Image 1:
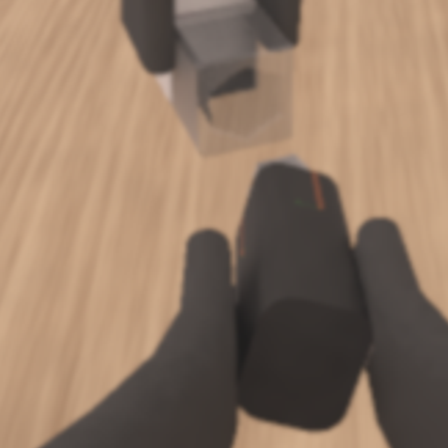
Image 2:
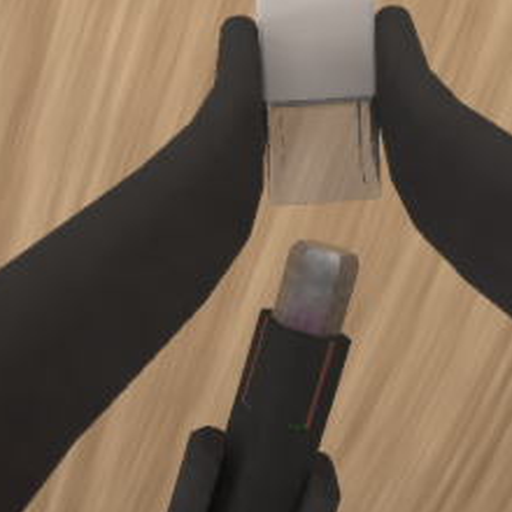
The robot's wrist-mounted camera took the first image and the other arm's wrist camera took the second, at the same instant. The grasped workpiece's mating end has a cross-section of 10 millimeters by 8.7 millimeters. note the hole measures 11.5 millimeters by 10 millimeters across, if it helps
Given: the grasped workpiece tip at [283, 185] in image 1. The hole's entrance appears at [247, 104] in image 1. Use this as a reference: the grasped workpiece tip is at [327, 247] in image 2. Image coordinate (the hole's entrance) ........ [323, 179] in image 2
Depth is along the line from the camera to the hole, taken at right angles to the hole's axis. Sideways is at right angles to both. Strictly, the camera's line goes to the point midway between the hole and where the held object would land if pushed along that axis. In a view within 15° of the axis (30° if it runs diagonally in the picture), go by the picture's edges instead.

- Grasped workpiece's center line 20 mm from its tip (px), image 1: [290, 243]
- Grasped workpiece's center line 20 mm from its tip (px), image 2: [289, 378]
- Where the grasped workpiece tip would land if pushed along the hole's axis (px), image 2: [323, 164]
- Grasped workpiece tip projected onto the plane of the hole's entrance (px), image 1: [249, 132]
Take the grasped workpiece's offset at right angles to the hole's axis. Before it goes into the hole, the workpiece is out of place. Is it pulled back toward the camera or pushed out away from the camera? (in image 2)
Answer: Pushed out
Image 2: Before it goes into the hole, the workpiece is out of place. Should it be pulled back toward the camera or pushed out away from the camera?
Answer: Pulled back
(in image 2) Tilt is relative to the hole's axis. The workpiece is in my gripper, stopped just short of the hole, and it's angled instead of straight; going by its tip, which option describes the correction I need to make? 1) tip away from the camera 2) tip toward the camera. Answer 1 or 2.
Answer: 2
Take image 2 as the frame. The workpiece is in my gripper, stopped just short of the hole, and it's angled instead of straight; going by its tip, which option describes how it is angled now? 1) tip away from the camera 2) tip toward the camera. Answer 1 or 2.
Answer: 1
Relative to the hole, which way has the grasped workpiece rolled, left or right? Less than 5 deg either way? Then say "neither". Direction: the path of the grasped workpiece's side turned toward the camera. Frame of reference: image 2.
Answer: Right
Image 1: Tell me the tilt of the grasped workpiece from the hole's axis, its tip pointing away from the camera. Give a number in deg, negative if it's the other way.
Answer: 24.5
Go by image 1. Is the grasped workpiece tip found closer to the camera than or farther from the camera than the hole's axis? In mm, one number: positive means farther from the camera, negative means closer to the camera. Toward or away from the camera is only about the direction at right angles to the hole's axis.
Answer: 4
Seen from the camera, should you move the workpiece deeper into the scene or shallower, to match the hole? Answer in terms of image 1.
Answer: Shallower
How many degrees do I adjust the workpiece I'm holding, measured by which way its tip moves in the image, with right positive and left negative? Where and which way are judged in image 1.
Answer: -8.3°
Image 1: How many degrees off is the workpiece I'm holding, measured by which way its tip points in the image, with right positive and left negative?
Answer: 8.3°
